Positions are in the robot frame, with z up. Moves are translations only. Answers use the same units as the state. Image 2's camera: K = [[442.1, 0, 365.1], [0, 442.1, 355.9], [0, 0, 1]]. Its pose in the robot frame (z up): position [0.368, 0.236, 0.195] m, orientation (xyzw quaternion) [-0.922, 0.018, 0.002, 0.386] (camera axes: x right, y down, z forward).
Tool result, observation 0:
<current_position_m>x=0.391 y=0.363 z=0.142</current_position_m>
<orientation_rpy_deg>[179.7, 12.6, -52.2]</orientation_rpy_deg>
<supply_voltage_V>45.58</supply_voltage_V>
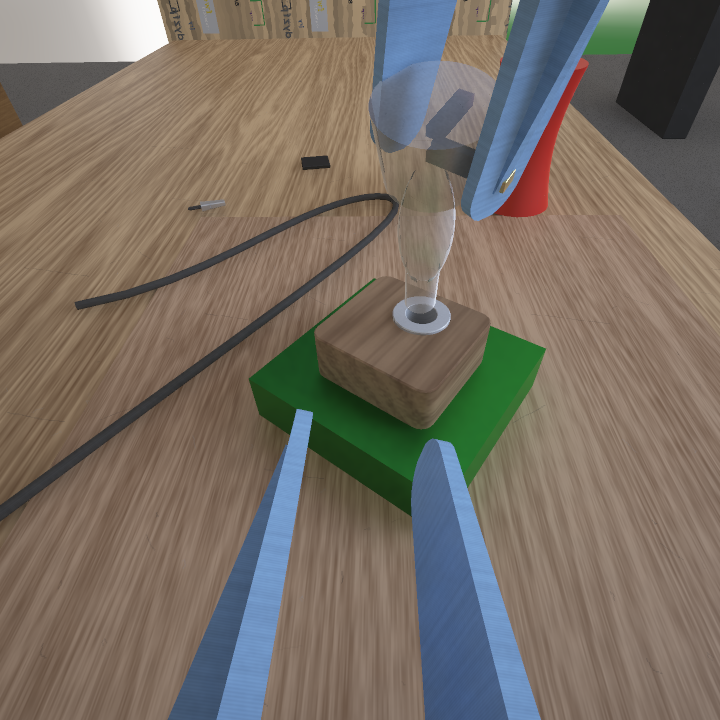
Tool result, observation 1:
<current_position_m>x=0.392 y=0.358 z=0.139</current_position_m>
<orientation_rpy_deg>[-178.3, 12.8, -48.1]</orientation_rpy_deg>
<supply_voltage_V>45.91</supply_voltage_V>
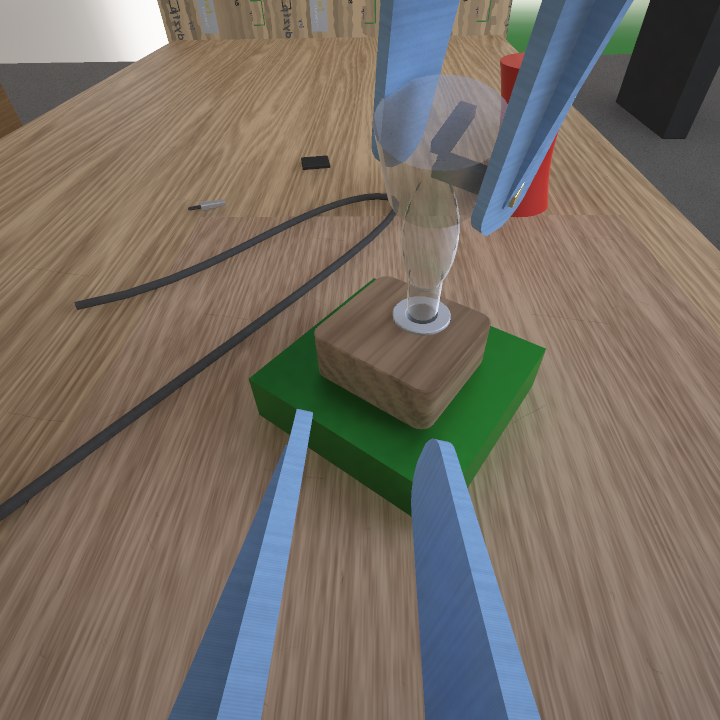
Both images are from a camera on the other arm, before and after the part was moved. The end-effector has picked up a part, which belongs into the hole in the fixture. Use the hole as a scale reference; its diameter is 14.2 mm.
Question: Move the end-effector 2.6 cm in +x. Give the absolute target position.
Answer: x=0.418 y=0.358 z=0.139
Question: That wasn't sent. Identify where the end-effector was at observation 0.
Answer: x=0.391 y=0.363 z=0.142
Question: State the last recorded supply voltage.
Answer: 45.91 V
